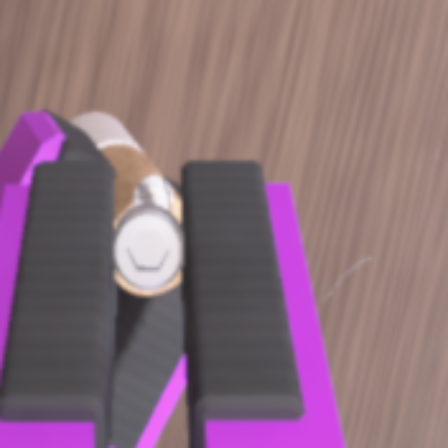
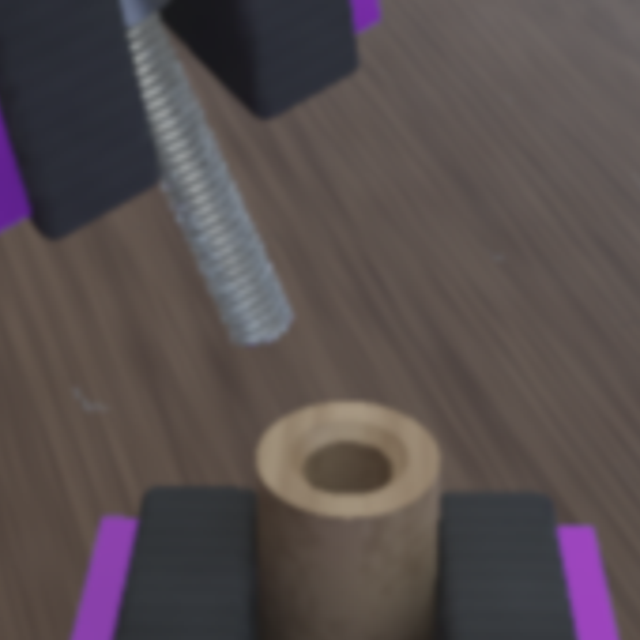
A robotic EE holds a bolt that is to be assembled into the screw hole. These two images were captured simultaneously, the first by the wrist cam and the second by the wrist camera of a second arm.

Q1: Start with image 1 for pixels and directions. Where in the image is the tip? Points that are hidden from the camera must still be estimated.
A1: [153, 195]
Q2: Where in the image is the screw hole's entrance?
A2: [153, 244]
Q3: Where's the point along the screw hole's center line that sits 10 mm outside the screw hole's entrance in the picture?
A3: [183, 288]
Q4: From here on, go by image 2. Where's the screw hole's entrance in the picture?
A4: [348, 456]
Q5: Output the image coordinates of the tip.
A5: [263, 328]
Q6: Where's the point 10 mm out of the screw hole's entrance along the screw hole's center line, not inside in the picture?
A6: [350, 302]
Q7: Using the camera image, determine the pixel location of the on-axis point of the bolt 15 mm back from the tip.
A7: [166, 114]
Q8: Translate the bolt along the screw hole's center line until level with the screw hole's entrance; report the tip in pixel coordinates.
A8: [263, 399]
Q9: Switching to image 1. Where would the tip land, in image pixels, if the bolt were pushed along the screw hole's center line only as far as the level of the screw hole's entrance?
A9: [140, 177]
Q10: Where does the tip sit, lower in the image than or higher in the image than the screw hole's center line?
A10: Higher
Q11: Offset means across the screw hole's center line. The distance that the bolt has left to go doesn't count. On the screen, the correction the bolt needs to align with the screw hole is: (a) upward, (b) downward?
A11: (b) downward
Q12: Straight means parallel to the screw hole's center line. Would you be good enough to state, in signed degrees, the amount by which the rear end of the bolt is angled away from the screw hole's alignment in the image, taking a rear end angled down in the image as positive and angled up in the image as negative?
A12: -12.3°
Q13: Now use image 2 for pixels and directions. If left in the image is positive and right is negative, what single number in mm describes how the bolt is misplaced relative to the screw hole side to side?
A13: +5.1 mm
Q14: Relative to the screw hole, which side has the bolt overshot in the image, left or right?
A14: Left
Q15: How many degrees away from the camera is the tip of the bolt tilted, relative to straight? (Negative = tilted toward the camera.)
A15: -1.5°
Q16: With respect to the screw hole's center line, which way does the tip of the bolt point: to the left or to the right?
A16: Right
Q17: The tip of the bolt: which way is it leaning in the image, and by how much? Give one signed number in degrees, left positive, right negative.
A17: -22.2°
